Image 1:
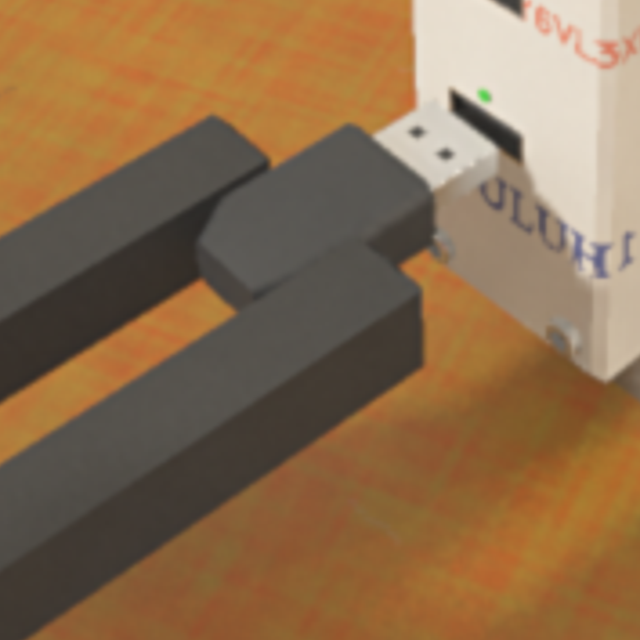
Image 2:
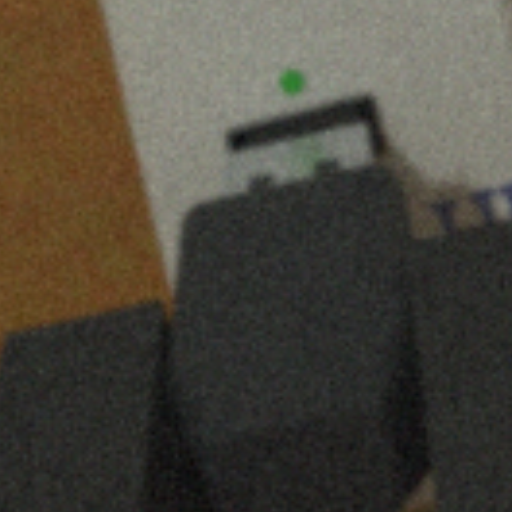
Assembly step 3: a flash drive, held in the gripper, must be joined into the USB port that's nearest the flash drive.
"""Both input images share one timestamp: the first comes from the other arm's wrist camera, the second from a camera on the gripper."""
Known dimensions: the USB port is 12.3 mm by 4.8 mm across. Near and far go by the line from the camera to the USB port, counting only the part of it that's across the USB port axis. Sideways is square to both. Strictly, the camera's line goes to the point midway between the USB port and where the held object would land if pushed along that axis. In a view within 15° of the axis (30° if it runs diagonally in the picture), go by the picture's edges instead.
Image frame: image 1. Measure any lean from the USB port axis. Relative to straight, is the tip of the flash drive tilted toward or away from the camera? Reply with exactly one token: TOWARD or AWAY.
TOWARD
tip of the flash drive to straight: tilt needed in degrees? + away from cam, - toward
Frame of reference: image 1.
+3°
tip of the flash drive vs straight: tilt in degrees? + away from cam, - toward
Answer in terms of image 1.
-3°
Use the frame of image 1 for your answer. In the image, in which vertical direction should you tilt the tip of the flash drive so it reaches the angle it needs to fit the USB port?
Up
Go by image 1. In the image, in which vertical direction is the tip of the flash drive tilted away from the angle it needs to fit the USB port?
Down
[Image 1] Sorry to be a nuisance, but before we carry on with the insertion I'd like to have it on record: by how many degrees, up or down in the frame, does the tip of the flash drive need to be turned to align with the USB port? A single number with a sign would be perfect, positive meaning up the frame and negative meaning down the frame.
+2°
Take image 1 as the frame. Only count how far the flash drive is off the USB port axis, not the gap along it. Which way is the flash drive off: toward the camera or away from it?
Away from the camera, 0.7 mm.
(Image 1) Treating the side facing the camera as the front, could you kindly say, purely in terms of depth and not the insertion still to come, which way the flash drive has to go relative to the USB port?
Toward the front
